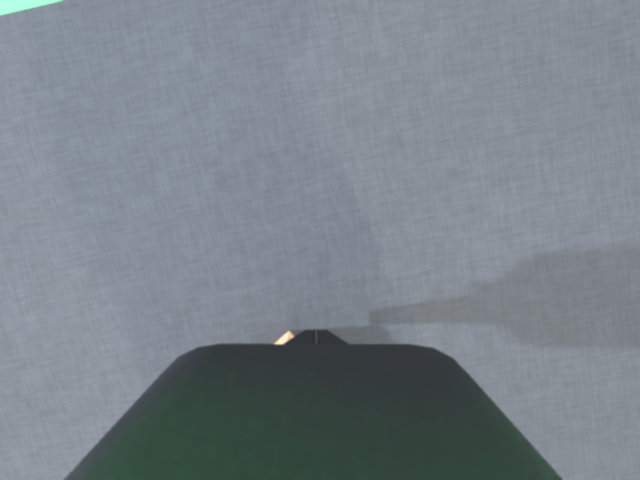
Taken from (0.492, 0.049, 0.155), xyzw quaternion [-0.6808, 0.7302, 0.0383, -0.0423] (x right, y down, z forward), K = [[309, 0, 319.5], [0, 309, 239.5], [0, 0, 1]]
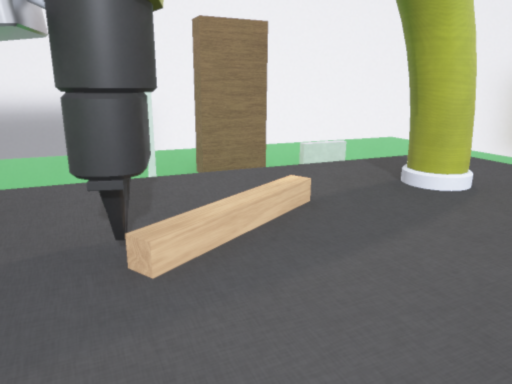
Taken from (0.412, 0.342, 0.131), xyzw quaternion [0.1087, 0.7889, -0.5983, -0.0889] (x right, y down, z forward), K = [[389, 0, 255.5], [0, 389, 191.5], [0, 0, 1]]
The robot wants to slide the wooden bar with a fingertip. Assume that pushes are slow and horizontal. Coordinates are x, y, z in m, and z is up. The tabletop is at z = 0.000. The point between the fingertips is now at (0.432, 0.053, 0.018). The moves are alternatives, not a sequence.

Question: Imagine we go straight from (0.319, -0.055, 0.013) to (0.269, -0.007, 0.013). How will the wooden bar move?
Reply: It slides, and turns clockwise by about 25° (seen from above).

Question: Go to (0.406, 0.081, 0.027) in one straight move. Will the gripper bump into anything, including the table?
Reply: Yes.

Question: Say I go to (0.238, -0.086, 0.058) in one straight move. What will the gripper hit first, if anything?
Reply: Nothing
